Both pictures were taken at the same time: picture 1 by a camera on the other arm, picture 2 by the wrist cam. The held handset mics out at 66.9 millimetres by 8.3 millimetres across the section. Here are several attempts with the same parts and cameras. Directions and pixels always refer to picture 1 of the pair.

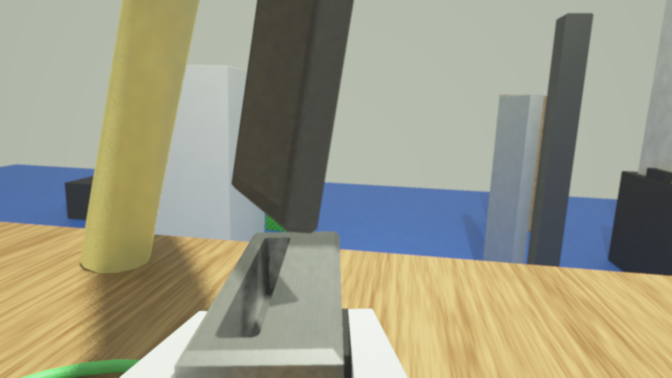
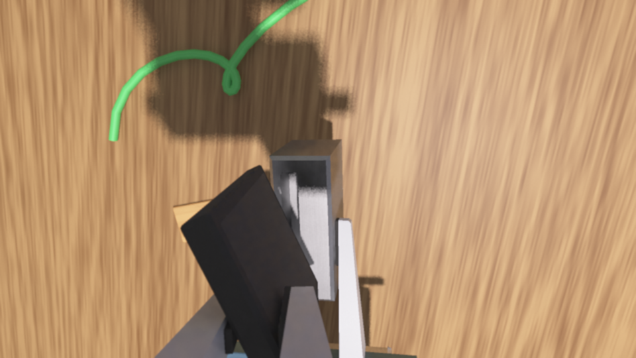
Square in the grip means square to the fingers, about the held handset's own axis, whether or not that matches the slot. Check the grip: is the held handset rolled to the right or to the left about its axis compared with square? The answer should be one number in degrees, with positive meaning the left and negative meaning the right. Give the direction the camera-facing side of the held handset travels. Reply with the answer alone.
-23

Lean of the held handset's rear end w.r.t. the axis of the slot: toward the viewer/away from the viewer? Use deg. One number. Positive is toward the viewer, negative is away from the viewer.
-4

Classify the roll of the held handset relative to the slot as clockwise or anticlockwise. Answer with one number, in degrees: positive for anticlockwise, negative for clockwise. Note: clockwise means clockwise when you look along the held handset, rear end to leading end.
23

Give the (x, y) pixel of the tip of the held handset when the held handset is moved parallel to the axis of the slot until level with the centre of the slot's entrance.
[267, 261]

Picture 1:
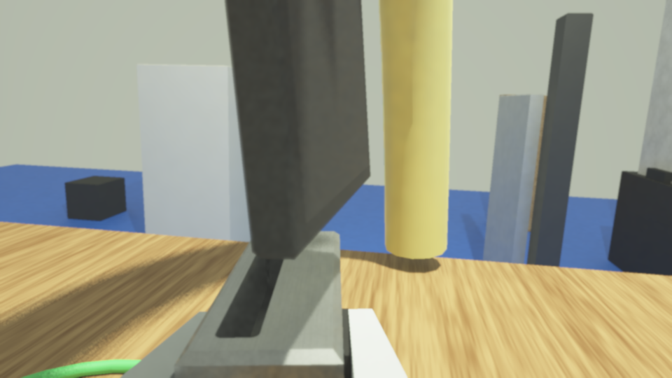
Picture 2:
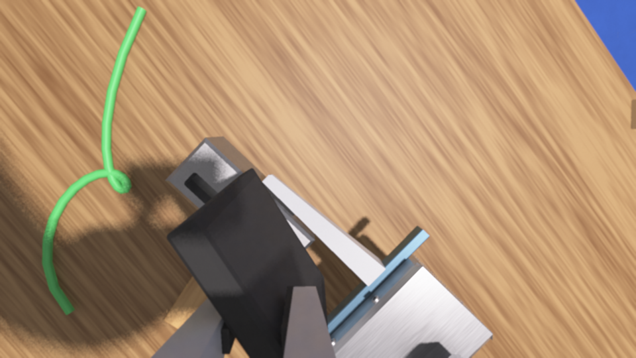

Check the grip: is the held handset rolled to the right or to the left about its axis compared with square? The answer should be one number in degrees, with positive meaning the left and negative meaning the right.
-30

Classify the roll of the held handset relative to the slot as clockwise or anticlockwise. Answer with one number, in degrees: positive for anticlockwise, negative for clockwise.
-14

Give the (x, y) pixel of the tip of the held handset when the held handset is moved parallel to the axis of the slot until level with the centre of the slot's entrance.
[331, 303]

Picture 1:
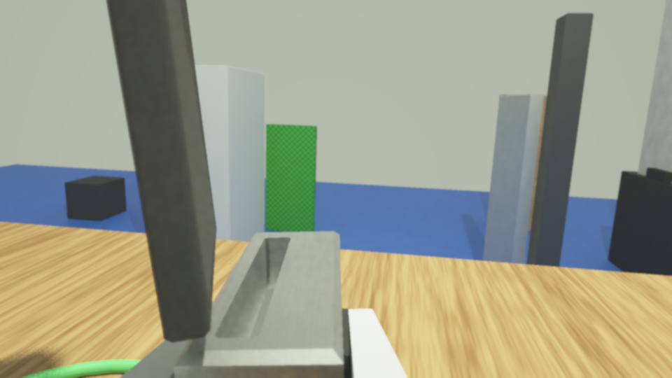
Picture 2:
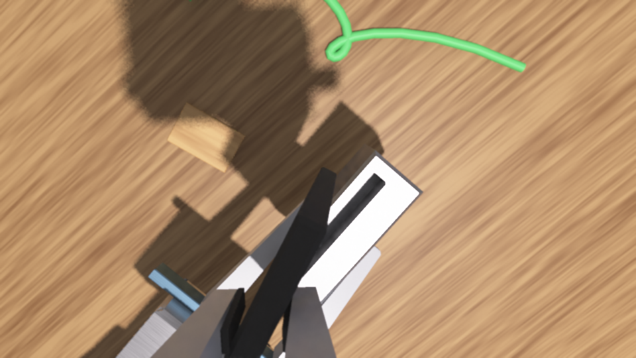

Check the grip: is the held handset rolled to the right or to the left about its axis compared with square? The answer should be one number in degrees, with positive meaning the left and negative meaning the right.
29

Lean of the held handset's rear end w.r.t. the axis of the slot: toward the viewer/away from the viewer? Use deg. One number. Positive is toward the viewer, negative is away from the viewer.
1

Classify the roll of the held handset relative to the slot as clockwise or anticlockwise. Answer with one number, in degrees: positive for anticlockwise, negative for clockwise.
14

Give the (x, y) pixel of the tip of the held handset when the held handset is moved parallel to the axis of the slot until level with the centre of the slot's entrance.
[200, 292]
